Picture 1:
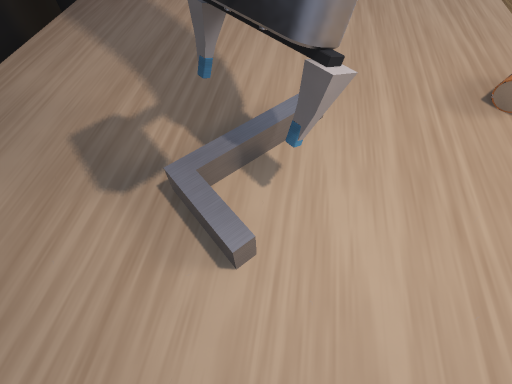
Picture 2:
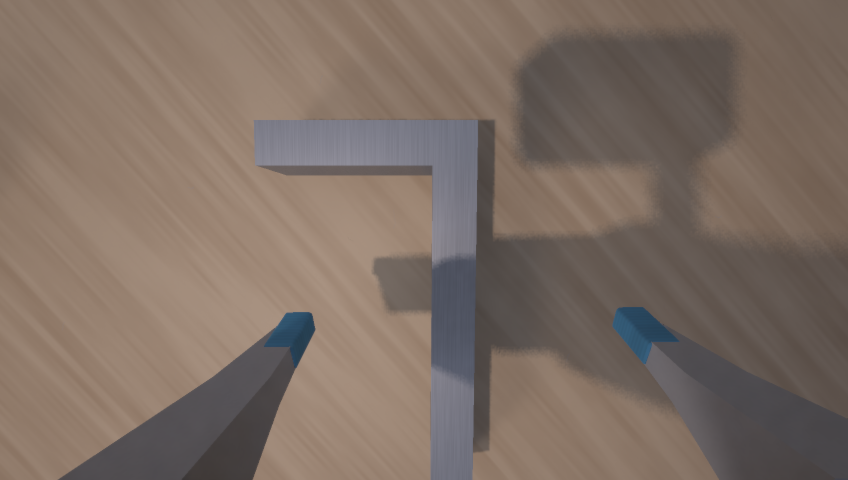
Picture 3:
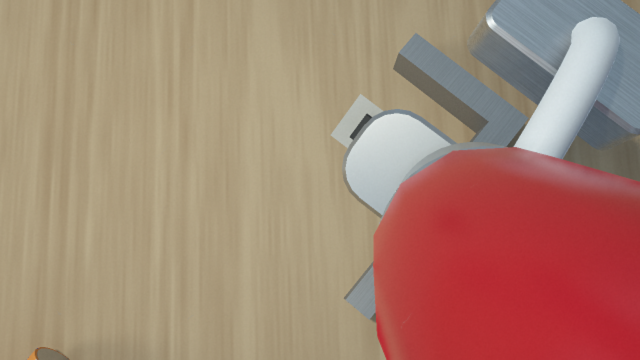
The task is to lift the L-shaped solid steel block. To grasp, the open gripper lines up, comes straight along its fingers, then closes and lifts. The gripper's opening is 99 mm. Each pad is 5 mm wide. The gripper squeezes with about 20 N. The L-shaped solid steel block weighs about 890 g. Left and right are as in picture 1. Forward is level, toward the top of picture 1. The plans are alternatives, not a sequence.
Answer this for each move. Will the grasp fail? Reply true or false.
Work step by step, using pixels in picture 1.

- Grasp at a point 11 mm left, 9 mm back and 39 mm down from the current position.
Open fingertips: (201, 122) and (272, 185)
Their height above the table: 13 mm
Way in: clear.
The fingers overlap it by 17 mm from their tips.
Width at the pads: 17 mm
Once gripped, the pads press on it head-on.
Weight: about 890 g
Center of mass: (243, 160)
The pads can hold that.
Answer: false

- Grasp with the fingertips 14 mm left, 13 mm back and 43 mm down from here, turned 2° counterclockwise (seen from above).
Open fingertips: (197, 129) and (269, 191)
Their height above the table: 9 mm
Way in: clear.
The fingers overlap it by 21 mm from their tips.
Width at the pads: 18 mm
Once gripped, the pads press on it head-on.
Weight: about 890 g
Center of mass: (243, 160)
The pads can hold that.
Answer: false

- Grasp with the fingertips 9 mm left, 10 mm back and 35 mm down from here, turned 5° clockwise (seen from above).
Open fingertips: (206, 117) and (270, 185)
Their height above the table: 17 mm
Way in: clear.
The fingers overlap it by 12 mm from their tips.
Width at the pads: 18 mm
Once gripped, the pads press on it head-on.
Weight: about 890 g
Center of mass: (243, 160)
The pads can hold that.
Answer: false

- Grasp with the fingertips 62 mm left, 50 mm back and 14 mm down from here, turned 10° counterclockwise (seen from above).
Open fingertips: (115, 138) and (203, 205)
Their height above the table: 38 mm
Way in: clear.
Between the pads: nothing. They close 11 mm short of it.
Answer: true

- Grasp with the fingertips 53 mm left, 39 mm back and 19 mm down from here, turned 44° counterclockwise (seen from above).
Open fingertips: (110, 159) and (239, 165)
Their height above the table: 33 mm
Way in: clear.
Between the pads: nothing. They close 5 mm short of it.
Answer: true
